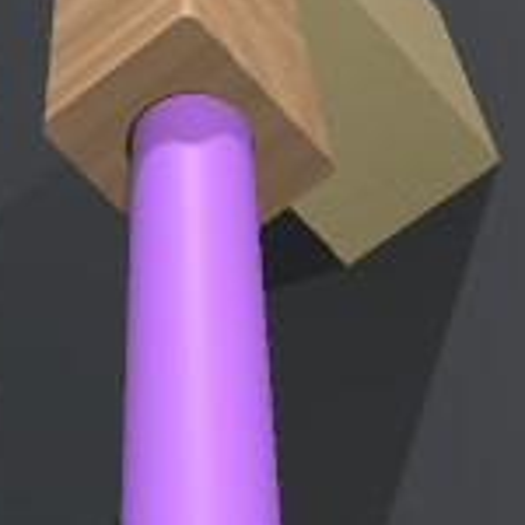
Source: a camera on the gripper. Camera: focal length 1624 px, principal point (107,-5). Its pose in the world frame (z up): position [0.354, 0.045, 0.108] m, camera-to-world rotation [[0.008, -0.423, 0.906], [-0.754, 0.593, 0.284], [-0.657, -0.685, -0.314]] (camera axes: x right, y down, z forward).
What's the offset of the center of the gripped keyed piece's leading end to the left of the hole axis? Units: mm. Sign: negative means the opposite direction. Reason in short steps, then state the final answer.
Leading end at (192,143), hole at (189,149)
Gap along the axis ≈ 0.7 mm
Pushed straight in, it lands at (192,138)
Its miss has a component of 3.6 px to the right
Scale that way ≈ 11.25 px/mm
Offset = 3.6 / 11.25 = 0.3 mm
=> -0.3

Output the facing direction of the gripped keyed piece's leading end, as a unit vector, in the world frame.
[0.99, -0.09, 0.06]

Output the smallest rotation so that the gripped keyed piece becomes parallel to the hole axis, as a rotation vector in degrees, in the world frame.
[0, 4, 5]

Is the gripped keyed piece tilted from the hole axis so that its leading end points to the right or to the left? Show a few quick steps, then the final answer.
Leading end at (192,143)
30 mm back along its center line: (197,388)
If it were straight, that would be at (209,354)
The difference has a component of 13.9 px to the left
At about 13.87 px/mm, that's 13.9 / 13.87 = 1.0 mm
Its rear end leans asin(1.0 / 30) = 2° that way, so its leading end points to the right
=> right

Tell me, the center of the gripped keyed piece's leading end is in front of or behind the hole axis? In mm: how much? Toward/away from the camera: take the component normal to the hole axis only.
in front, 1.0 mm

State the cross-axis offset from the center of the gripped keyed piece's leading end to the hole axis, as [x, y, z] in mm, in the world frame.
[0.0, 0.8, -0.6]

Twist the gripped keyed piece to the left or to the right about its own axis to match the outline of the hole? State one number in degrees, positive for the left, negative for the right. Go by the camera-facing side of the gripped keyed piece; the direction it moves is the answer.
1

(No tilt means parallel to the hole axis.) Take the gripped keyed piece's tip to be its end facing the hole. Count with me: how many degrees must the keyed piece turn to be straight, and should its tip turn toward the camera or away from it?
6 degrees, away from the camera.

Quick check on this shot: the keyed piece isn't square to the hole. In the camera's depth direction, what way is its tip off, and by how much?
Toward the camera, 6°

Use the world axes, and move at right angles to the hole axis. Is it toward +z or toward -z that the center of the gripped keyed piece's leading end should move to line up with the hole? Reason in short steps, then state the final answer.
Move to the right ≈ -0.3 mm, along [0.00, -0.81, -0.59]
Move away from the viewer ≈ 1.0 mm, along [0.00, 0.59, -0.81]
z: -0.3 × -0.59 + 1.0 × -0.81 = -0.6 mm
=> -z

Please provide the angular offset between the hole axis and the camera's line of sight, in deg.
31°

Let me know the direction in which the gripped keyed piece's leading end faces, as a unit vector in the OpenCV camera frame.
[0.03, -0.52, 0.86]
